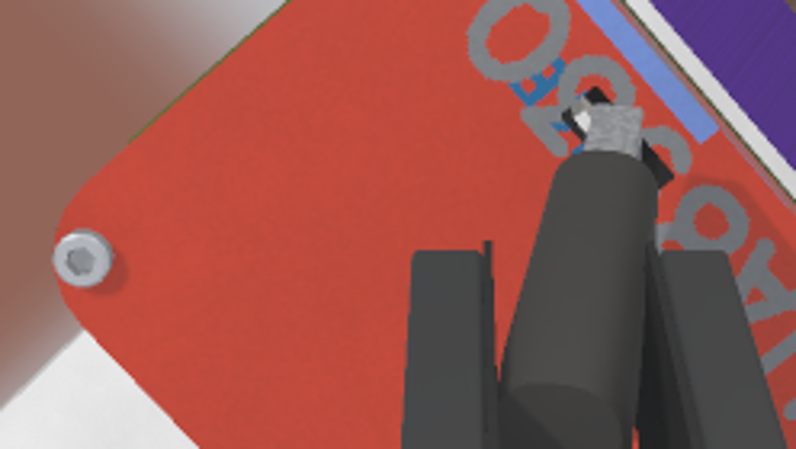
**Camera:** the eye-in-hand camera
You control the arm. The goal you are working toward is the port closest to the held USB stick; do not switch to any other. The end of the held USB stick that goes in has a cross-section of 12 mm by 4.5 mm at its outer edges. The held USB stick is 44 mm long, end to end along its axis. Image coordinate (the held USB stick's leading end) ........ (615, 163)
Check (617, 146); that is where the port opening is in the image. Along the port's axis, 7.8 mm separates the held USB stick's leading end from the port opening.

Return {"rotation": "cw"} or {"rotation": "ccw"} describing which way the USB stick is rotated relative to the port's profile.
{"rotation": "cw"}
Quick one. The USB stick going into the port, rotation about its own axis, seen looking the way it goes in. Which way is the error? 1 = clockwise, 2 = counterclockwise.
1
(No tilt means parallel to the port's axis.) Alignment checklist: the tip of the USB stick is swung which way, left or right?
right
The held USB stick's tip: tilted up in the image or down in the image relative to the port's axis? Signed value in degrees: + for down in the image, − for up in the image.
-12
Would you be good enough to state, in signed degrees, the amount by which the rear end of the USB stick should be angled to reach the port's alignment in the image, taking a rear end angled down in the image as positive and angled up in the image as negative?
-12°
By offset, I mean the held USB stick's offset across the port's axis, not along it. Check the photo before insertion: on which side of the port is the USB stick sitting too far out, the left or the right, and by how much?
The left, 0.9 mm
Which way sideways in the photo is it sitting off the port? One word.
left
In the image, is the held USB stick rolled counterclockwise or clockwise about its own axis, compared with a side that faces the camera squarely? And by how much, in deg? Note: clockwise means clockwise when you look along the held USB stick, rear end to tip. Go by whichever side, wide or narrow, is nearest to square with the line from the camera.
counterclockwise, 7°
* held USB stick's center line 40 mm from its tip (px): (563, 429)
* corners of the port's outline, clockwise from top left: (558, 115), (596, 84), (676, 176), (639, 207)
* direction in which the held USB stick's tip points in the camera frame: [0.19, -0.38, 0.90]
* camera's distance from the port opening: 13.5 cm
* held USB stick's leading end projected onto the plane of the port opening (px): (608, 143)
